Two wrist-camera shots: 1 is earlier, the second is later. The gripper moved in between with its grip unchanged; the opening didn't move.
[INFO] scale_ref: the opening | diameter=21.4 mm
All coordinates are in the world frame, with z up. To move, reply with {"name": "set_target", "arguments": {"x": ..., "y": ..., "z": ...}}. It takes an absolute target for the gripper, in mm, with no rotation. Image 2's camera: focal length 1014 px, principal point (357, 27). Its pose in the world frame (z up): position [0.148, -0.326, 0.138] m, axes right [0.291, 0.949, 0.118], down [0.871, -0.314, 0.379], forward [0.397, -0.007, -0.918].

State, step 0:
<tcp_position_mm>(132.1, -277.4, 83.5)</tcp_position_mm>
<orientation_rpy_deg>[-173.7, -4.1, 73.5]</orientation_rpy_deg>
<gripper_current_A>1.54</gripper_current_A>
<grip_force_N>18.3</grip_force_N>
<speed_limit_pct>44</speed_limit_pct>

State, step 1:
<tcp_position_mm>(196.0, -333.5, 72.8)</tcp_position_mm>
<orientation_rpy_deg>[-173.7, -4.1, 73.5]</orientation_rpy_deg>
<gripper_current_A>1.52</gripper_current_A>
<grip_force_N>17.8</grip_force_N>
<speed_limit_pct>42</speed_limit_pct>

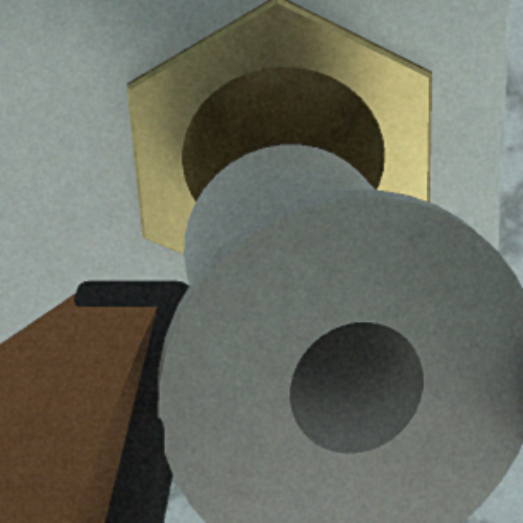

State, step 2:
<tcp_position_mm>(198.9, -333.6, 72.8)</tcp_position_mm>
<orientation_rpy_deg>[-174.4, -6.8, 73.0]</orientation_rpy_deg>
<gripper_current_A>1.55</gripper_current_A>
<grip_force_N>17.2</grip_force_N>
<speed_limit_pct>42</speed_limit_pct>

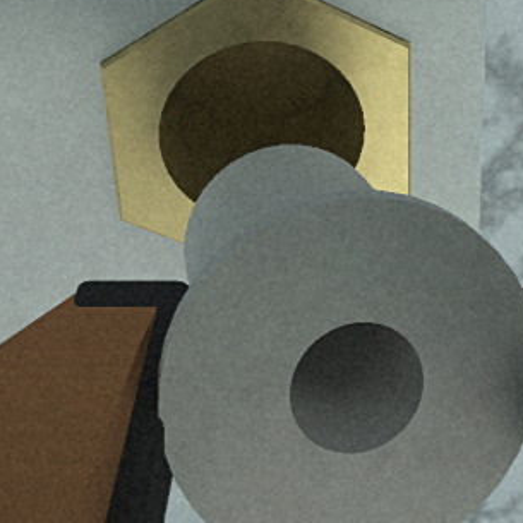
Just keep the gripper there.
{"name": "set_target", "arguments": {"x": 198.9, "y": -333.6, "z": 72.8}}
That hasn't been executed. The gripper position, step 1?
(196.0, -333.5, 72.8)
